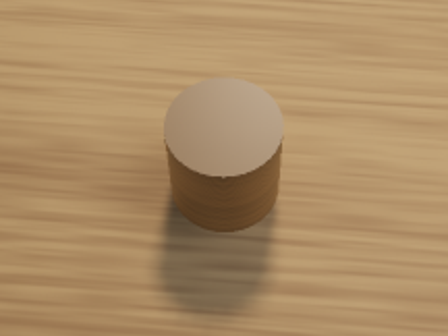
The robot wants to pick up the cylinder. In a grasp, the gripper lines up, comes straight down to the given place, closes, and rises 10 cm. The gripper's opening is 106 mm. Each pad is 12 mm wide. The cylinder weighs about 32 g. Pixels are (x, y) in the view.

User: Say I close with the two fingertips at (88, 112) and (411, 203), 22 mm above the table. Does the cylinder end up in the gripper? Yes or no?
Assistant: Yes
